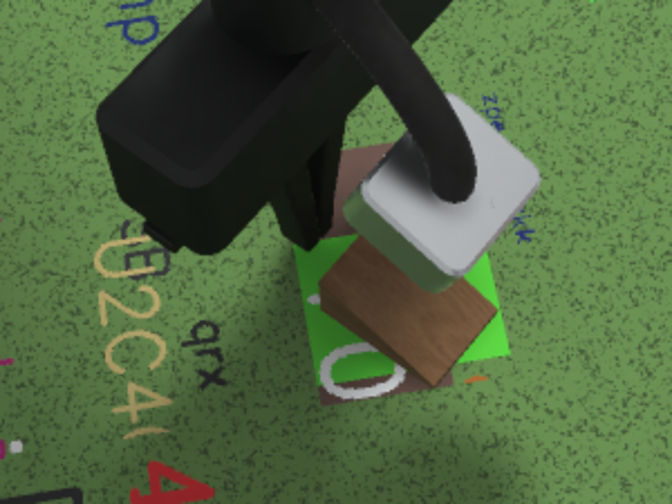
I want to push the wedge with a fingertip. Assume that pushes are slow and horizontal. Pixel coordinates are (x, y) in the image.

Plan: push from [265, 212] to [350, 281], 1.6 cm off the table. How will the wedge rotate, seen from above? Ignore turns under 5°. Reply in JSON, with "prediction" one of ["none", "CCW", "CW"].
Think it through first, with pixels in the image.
In the image, it goes mostly right.
The center of mass is at [394, 291]. Projected to the push's height, it's at [394, 281].
The push's line passes below the center of mass.
Pushing right, below the center of mass, turns it counterclockwise.
Answer: {"prediction": "CCW"}
